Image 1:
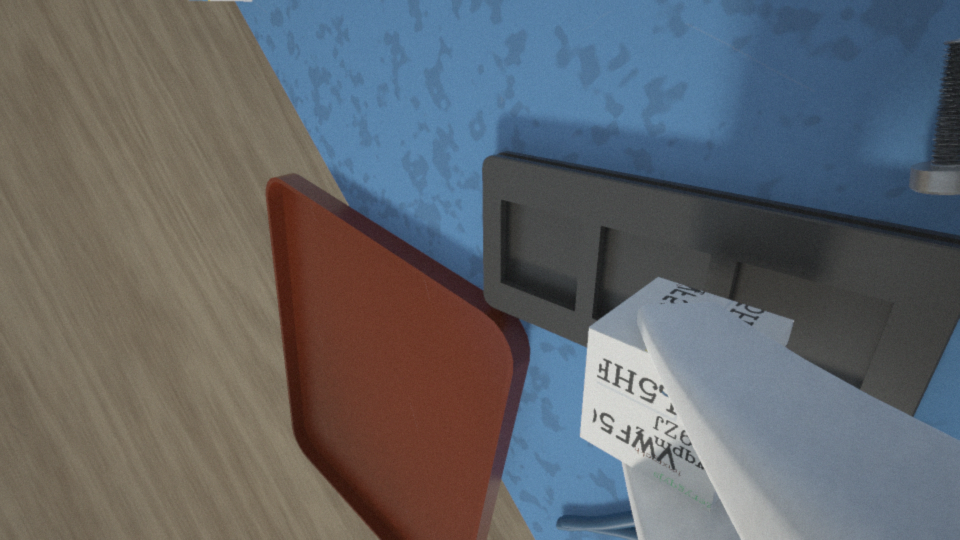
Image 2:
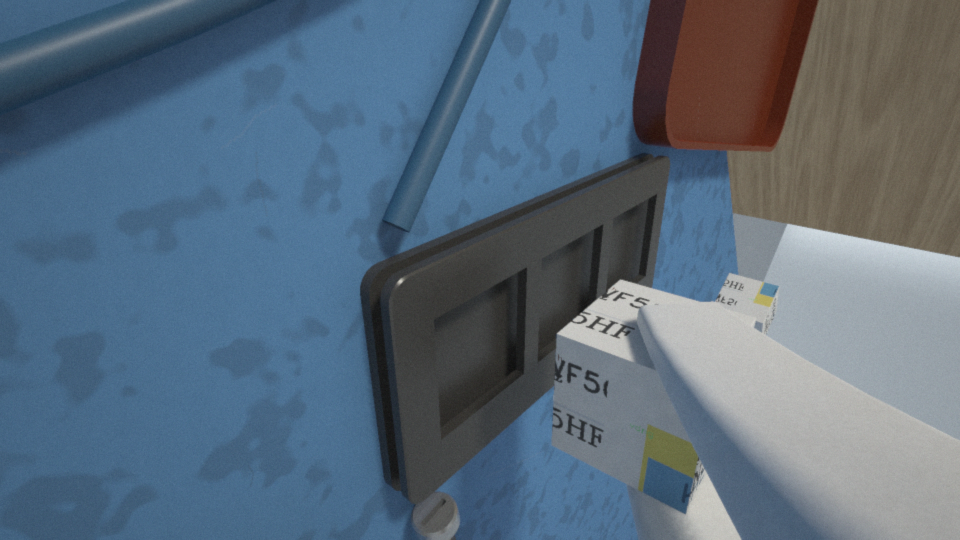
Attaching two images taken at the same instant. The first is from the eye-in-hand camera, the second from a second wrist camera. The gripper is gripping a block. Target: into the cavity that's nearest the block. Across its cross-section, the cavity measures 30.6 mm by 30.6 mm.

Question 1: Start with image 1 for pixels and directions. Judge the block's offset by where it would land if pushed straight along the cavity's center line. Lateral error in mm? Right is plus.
-12.3 mm

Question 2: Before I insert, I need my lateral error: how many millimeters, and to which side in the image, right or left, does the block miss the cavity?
12.3 mm, left

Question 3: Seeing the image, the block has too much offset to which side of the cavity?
The left

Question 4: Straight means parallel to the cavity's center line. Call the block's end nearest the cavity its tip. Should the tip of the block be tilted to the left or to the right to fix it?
The tip should be tilted to the left.
